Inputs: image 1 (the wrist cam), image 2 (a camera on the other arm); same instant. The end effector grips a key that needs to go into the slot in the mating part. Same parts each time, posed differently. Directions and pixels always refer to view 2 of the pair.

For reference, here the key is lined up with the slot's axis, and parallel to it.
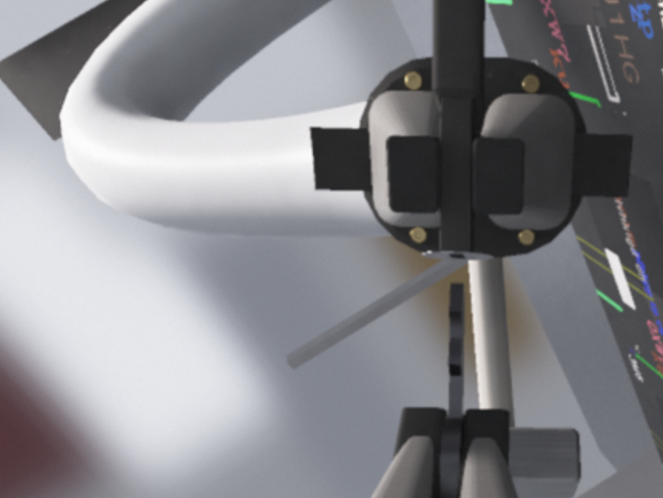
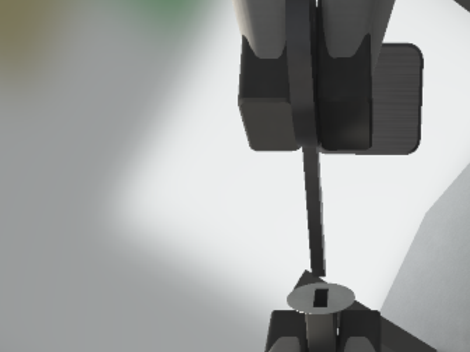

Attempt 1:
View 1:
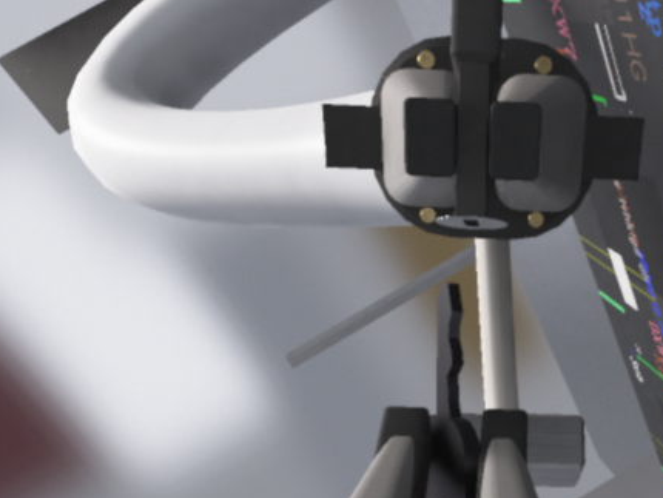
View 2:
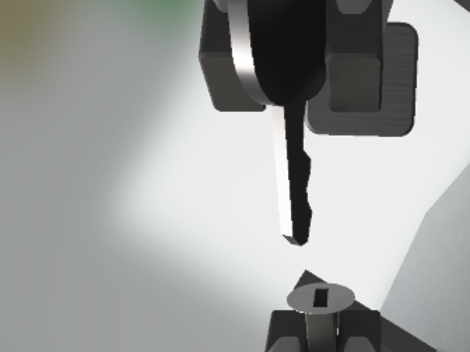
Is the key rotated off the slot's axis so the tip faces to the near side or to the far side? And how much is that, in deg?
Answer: 0 degrees
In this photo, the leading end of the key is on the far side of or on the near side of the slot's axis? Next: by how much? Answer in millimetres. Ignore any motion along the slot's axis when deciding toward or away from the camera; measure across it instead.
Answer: far side, 1.2 mm
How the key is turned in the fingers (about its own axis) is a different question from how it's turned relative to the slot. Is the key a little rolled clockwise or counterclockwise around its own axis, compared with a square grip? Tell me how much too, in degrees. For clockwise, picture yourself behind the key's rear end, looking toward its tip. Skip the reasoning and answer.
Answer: clockwise, 28 degrees
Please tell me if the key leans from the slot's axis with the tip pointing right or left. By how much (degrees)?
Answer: left, 1 degree
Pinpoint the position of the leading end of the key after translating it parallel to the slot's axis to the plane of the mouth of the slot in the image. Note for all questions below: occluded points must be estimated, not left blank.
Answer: [303, 296]
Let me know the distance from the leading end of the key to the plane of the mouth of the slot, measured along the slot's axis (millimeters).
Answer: 11.6 mm
